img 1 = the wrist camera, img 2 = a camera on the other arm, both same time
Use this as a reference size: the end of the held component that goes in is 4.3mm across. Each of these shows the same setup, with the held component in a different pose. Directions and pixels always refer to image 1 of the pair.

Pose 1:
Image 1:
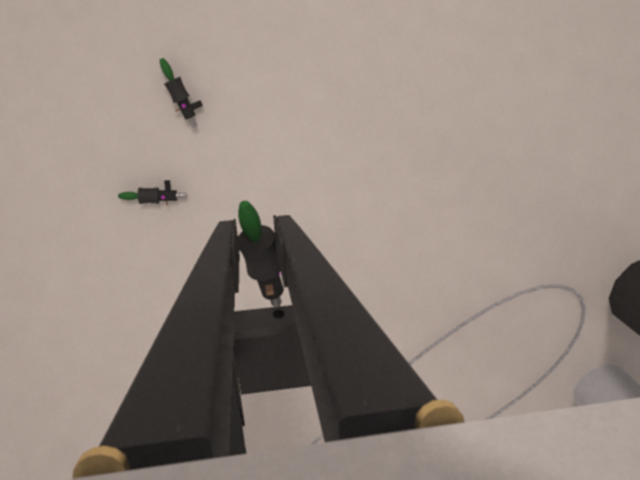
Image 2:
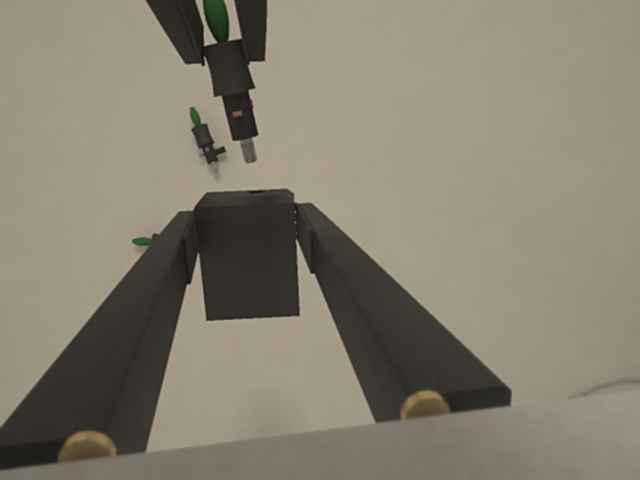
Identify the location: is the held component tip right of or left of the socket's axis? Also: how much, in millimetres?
0 mm

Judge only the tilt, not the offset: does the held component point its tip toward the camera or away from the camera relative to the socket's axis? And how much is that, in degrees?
3° away

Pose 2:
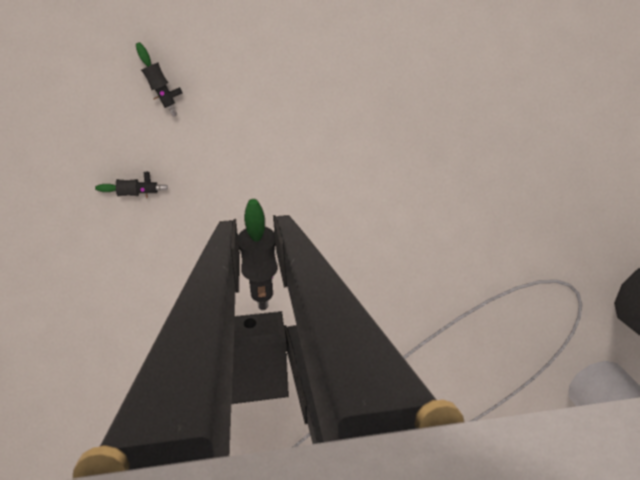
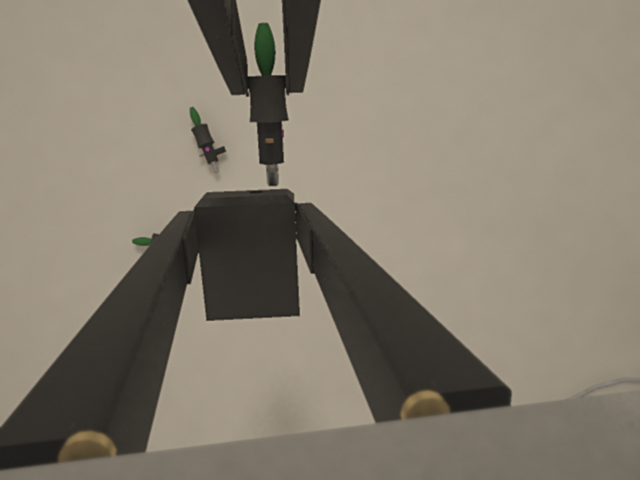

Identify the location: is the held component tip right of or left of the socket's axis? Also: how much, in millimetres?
6 mm right

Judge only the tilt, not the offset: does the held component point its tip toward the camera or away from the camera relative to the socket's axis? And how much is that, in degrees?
0°

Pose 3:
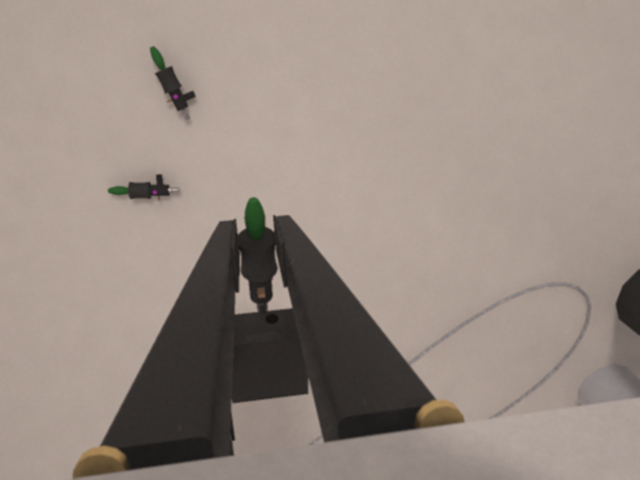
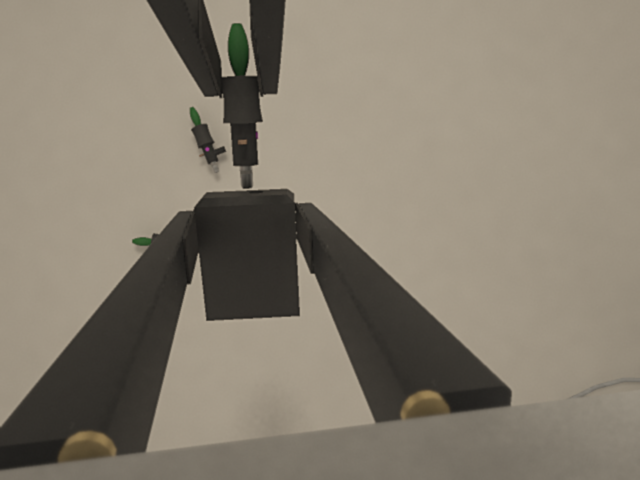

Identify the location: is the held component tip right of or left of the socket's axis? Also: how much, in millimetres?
3 mm left

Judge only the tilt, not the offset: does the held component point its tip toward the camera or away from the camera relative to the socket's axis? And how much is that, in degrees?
1° toward

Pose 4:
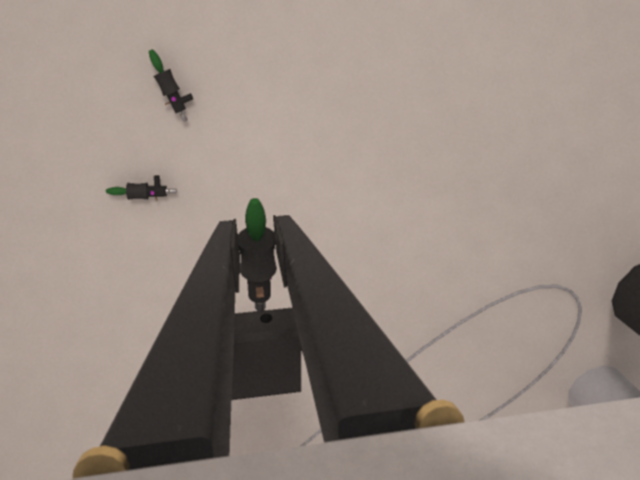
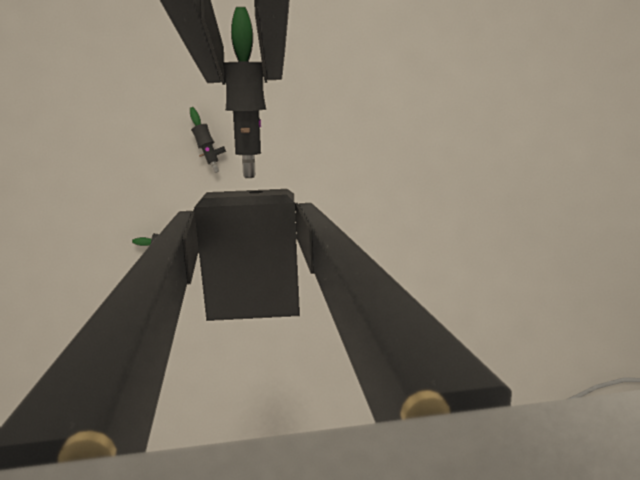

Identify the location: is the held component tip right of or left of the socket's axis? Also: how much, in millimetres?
2 mm left

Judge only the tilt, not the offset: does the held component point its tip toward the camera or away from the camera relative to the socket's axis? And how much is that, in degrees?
0°

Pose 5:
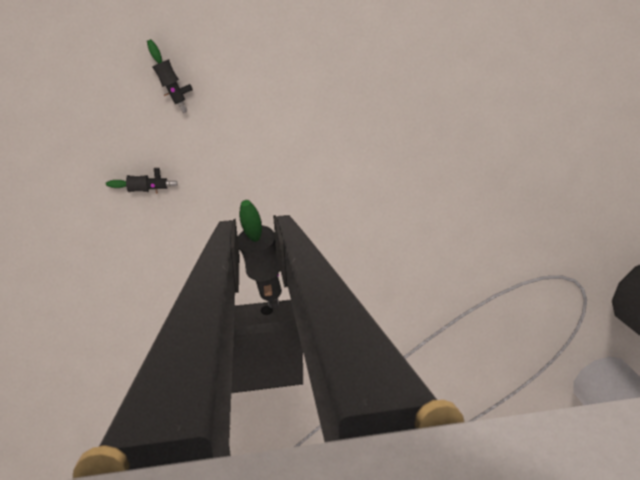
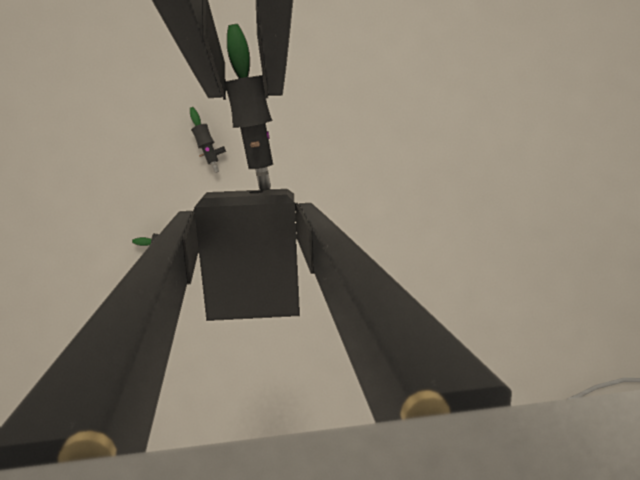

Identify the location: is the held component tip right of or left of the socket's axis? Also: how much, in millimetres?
3 mm right

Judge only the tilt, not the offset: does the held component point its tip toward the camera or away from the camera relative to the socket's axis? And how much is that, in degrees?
1° away
